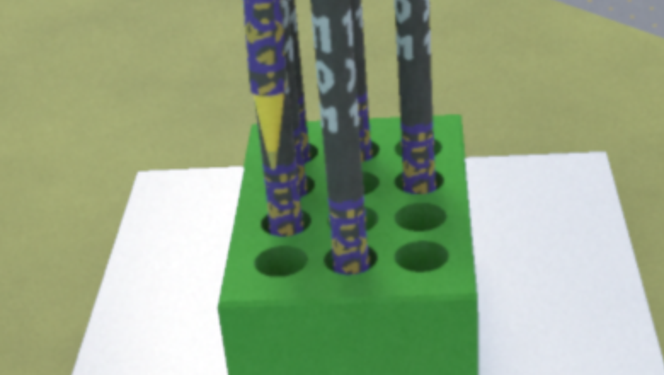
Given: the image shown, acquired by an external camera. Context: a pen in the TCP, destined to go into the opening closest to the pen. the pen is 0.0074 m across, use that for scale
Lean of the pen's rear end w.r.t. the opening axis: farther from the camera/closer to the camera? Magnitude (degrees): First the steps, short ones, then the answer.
If it were straight, the pen would be seen about 59° from end-on
It's seen about 63° from end-on
Its rear end leans 63 - 59 = 4° farther from the camera, so its lower end points closer to the camera
So: Farther, 4°

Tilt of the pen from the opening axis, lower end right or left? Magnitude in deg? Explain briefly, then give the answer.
Lower end at (273, 168)
30 mm back along its center line: (264, 29)
If it were straight, that would be at (257, 34)
The difference has a component of 7.0 px right
At about 5.21 px/mm, that's 7.0 / 5.21 = 1.3 mm
Its rear end leans asin(1.3 / 30) = 2° that way, so its lower end points left
So: Left, 2°

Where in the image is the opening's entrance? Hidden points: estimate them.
(280, 261)

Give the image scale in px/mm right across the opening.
4.7

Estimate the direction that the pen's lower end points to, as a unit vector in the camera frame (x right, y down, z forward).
[0.05, 0.87, 0.49]

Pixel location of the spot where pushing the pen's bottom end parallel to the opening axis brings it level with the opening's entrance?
(283, 257)
